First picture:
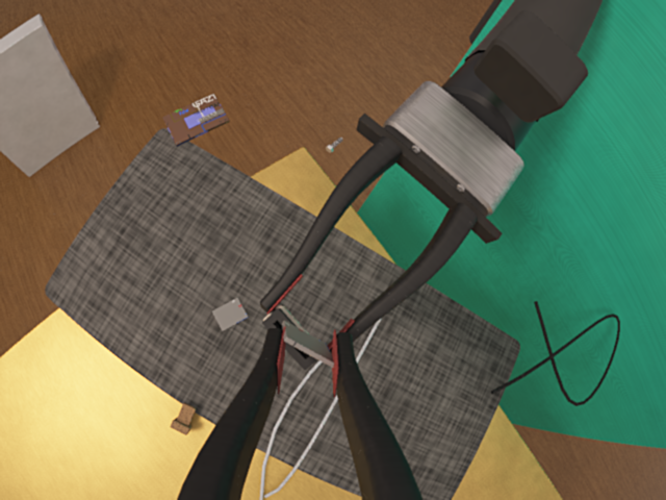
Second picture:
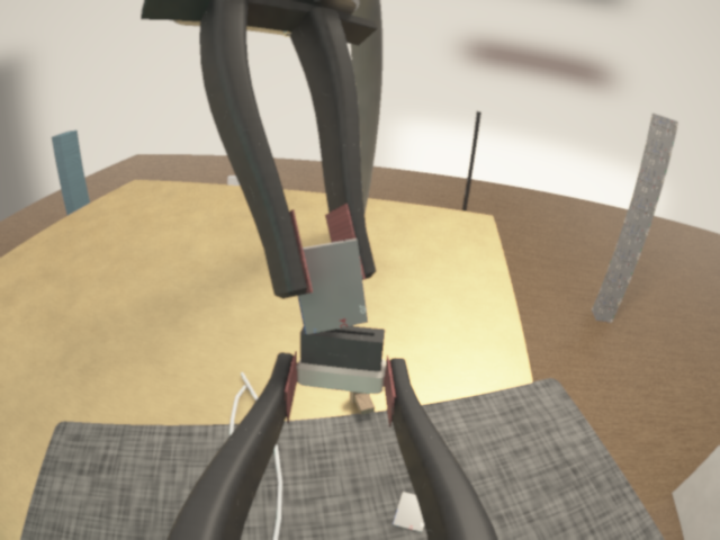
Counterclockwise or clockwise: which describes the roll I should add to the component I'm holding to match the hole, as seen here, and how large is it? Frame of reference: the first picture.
Clockwise, 17.1°.
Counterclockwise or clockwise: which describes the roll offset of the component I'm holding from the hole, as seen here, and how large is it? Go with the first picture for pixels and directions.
Counterclockwise, 17.1°.
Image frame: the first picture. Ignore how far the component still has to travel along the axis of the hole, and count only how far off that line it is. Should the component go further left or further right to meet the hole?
left
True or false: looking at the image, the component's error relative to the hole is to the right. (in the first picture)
True
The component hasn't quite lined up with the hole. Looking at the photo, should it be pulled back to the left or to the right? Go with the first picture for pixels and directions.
It should be pulled back to the left.
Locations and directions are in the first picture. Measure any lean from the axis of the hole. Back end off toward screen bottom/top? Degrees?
Toward screen bottom, 8.8°
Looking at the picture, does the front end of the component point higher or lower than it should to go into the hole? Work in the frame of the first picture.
higher
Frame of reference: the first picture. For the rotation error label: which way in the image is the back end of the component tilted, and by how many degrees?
Right, 6.3°
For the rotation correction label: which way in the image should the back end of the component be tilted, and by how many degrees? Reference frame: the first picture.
Left, 6.3°
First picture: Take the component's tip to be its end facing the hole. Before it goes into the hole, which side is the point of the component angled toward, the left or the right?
It's angled toward the left.
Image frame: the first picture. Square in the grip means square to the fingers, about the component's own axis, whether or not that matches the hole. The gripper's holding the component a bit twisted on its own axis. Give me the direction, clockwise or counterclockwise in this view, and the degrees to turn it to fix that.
Counterclockwise, 28.2°
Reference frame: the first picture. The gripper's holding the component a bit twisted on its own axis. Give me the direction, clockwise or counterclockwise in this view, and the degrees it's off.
Clockwise, 28.2°
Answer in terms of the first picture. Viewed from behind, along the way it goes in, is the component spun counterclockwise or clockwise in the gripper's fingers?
clockwise
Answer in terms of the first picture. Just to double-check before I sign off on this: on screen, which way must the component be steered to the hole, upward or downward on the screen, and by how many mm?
Downward, 4 mm
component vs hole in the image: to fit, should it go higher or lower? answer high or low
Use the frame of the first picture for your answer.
low
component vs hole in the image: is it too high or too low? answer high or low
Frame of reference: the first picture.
high
